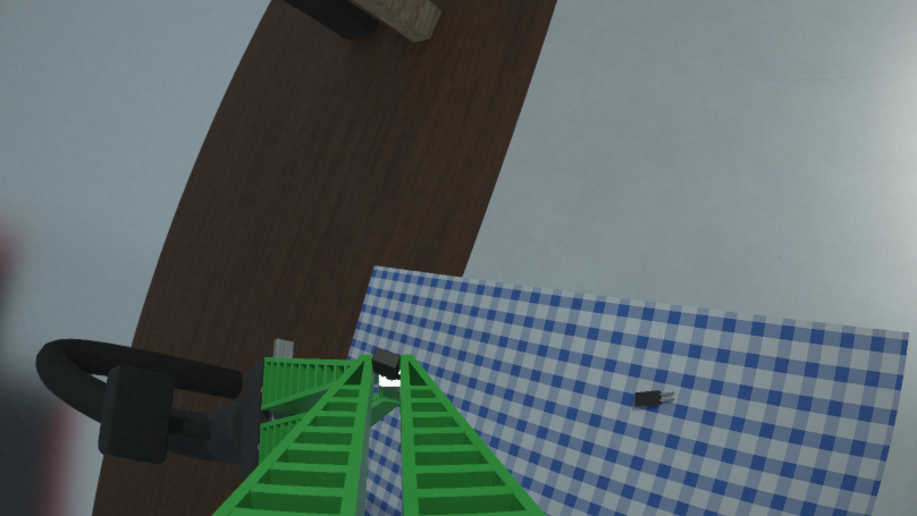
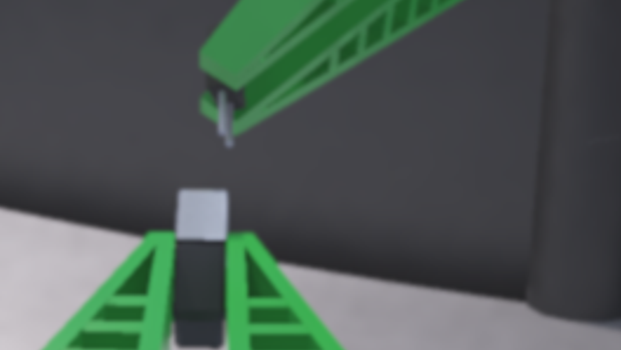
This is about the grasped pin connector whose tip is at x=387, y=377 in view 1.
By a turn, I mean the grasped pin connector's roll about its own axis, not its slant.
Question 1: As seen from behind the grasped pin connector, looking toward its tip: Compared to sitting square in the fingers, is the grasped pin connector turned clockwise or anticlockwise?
Clockwise
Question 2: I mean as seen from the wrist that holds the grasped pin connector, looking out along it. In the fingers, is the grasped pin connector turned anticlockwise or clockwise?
Clockwise
